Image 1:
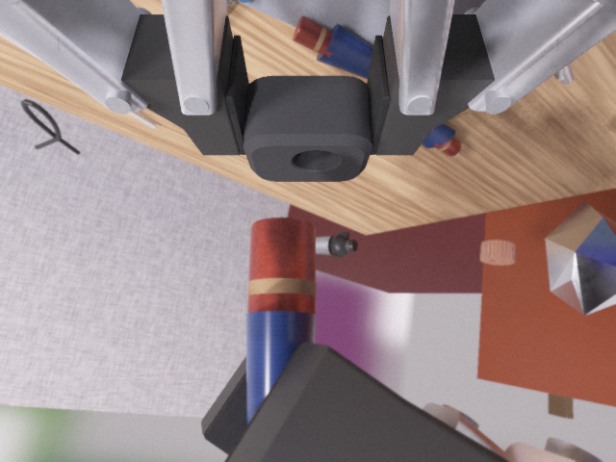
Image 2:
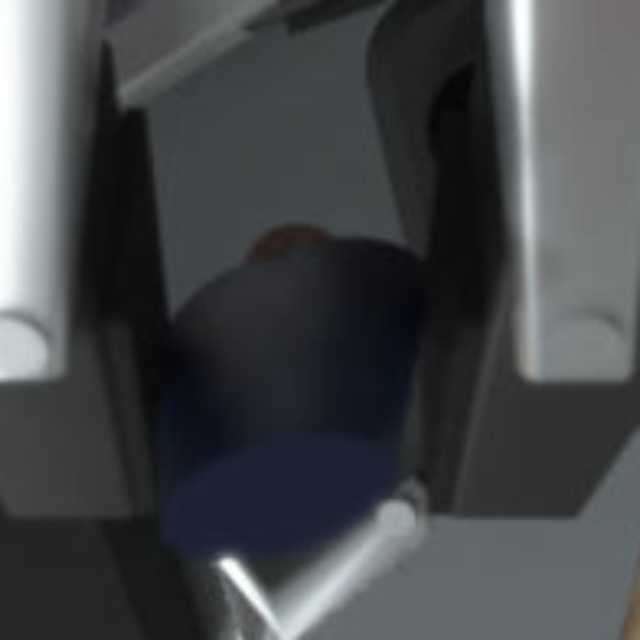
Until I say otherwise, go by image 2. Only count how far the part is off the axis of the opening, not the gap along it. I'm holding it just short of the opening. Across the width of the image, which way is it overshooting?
To the left.
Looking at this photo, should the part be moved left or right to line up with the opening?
It should be moved right.
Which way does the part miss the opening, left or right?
left
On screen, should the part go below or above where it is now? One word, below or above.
above
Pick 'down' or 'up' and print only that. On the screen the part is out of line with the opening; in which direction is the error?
down
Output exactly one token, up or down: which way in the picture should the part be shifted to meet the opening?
up
